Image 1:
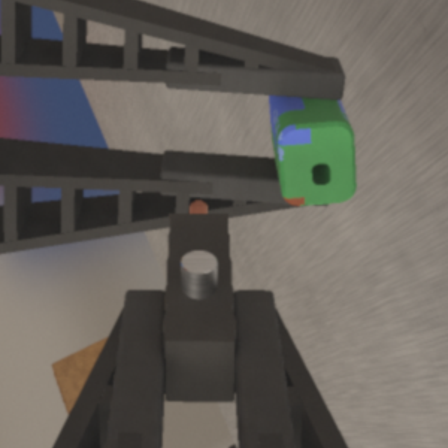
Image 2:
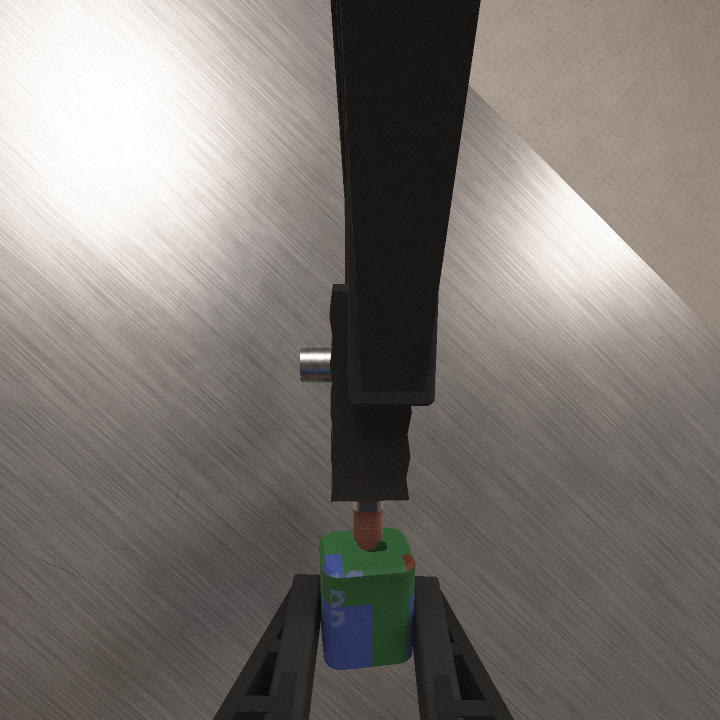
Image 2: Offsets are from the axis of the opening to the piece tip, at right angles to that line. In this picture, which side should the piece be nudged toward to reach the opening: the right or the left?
It should be nudged toward the right.

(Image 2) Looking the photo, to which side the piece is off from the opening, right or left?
Left

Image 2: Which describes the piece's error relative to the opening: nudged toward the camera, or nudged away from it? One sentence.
It's nudged toward the camera.

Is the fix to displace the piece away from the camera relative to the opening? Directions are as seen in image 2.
Yes

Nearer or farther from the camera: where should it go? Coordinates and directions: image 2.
farther
